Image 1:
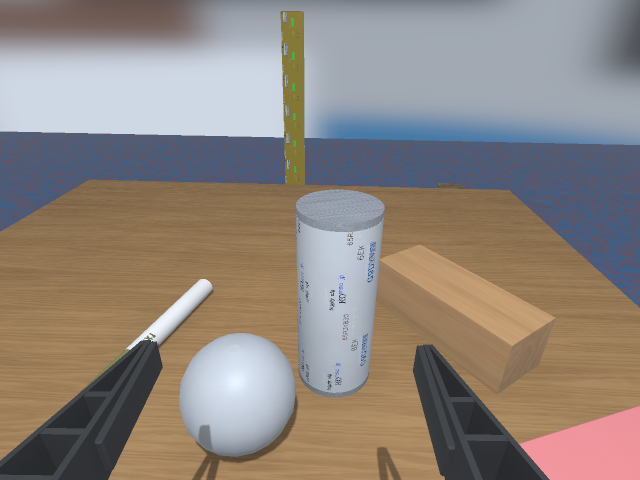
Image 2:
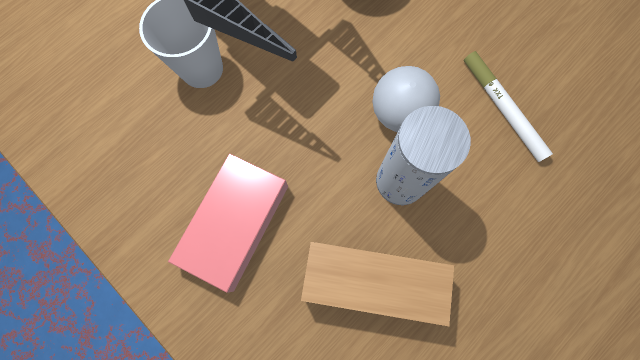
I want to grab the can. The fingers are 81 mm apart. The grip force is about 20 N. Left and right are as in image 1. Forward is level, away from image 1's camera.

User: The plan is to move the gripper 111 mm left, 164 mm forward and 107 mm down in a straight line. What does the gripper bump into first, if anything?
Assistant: The ball
